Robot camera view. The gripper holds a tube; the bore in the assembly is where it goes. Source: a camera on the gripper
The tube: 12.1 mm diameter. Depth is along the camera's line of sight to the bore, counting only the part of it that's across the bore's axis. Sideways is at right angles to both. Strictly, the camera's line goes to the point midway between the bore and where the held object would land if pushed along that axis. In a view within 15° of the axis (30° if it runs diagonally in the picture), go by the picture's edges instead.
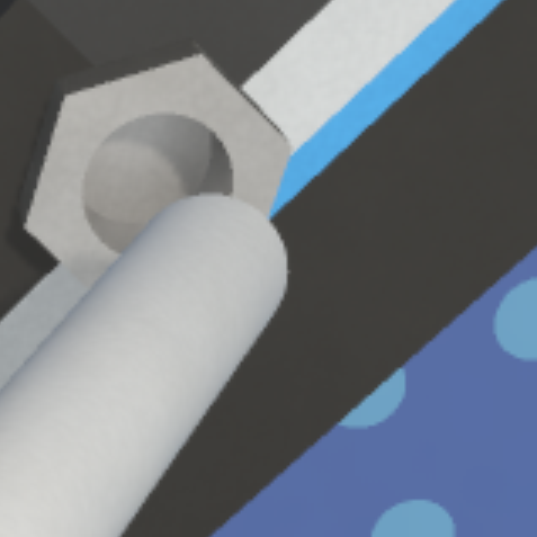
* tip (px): (208, 271)
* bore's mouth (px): (157, 187)
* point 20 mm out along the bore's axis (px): (191, 253)
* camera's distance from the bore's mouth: 26.1 cm
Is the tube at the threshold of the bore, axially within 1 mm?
no
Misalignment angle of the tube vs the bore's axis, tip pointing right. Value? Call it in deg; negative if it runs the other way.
+18
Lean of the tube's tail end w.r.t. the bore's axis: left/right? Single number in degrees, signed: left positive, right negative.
+18
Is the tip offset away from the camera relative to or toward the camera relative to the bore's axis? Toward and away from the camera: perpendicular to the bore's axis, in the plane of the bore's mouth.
toward
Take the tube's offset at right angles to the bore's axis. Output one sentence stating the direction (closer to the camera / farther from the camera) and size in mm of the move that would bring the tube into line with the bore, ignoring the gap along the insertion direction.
Move it 0.9 mm farther from the camera.
